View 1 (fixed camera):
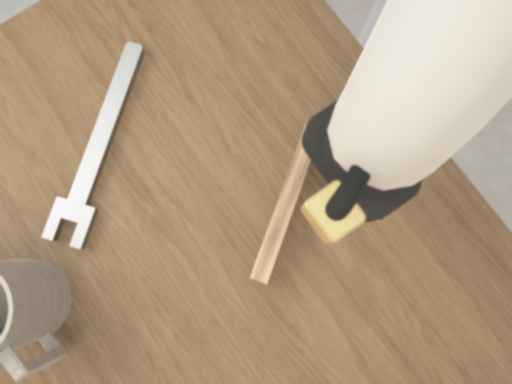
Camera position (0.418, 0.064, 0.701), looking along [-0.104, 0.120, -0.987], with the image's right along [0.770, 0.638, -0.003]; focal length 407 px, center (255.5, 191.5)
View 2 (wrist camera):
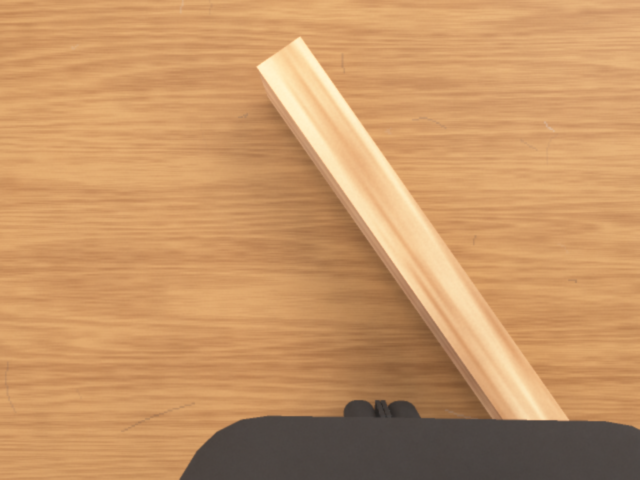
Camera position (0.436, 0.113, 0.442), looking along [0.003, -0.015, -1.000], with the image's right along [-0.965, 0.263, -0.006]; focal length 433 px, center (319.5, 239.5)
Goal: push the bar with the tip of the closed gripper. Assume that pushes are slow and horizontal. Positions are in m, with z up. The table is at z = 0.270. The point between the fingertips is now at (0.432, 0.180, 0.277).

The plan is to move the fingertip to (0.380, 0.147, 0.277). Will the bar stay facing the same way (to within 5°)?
No
